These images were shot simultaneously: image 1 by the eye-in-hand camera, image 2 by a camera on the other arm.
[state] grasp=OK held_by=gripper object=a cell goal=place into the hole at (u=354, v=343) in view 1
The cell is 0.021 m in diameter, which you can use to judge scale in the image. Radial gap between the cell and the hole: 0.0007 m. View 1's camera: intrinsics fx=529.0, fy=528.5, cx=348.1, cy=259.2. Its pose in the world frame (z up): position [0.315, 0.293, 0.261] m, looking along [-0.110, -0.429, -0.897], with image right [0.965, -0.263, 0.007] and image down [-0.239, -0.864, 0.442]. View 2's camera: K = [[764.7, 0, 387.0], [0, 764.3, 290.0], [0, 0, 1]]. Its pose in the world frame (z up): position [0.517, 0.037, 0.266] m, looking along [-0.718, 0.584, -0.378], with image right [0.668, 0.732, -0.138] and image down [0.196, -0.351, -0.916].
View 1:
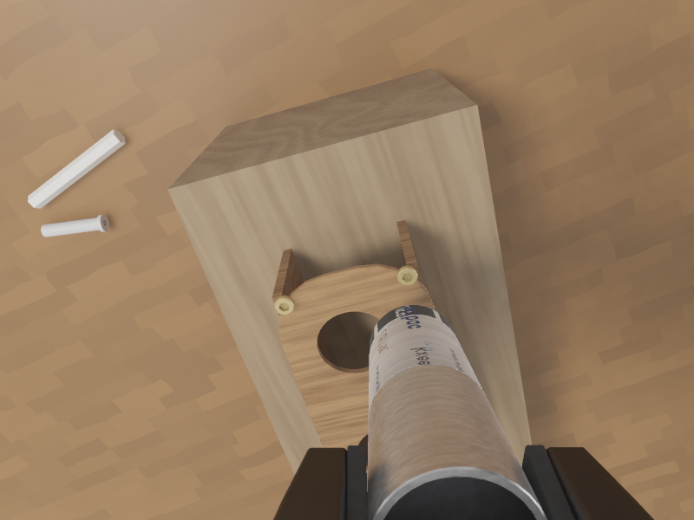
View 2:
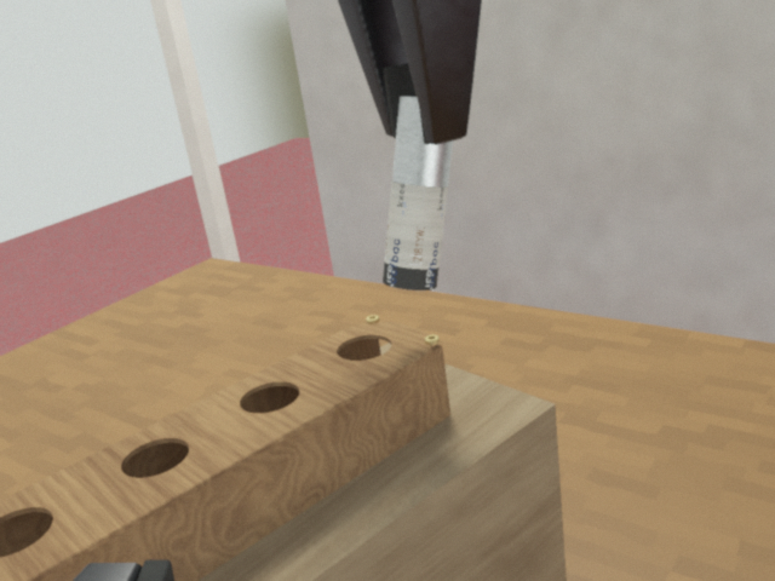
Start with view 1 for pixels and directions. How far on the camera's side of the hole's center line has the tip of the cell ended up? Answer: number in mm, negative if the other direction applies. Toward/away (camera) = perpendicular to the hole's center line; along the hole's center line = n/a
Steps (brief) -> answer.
View 1: tip at (412, 346), hole at (354, 343)
View 2: tip at (409, 285), hole at (364, 347)
Let g be the gap along the axis, d the offset away from view 1's camera, and s the offset to the right in view 1
s ≈ 15.5 mm
In view 1 it looks 1.1 mm out along the axis: 0.58 g + 0.81 d - 0.07 s = 1.1
In view 2 it looks 20.6 mm out along the axis: 0.9 g - 0.2 d - 0.39 s = 20.6
Solving: g = 26.1 mm, d = -16.0 mm
Answer: 16.0
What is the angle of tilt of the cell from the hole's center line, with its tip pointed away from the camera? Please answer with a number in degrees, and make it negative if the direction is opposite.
17
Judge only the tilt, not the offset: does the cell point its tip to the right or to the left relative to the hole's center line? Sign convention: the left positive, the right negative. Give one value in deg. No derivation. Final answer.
-1
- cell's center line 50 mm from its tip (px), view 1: (437, 457)
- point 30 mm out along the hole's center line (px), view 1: (356, 413)
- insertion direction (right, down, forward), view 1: [-0.01, -0.44, 0.90]
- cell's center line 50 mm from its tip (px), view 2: (422, 153)
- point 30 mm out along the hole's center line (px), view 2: (352, 278)
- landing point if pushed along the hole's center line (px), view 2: (417, 345)
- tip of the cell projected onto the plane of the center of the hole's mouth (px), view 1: (402, 292)
